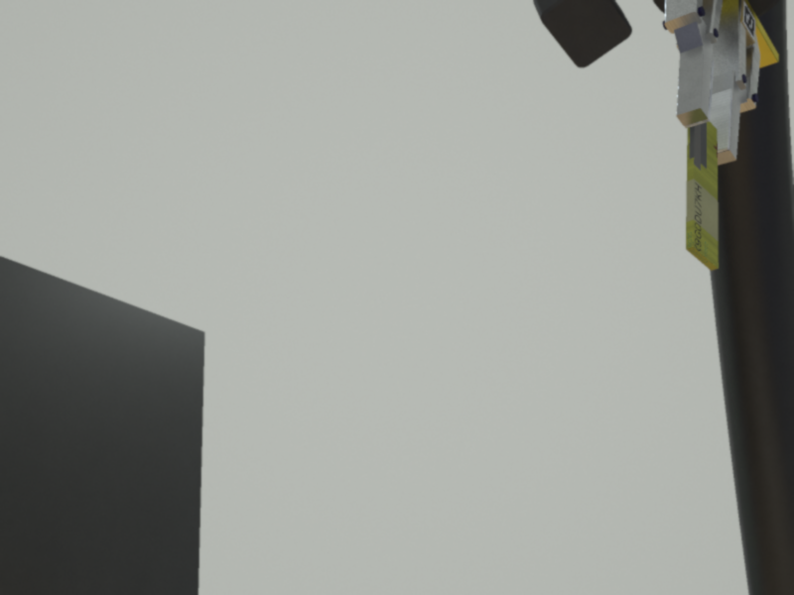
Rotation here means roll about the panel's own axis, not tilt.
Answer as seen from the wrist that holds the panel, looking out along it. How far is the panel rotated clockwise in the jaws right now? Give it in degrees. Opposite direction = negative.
8

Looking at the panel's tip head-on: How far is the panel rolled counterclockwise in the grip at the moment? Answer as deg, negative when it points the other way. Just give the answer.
8
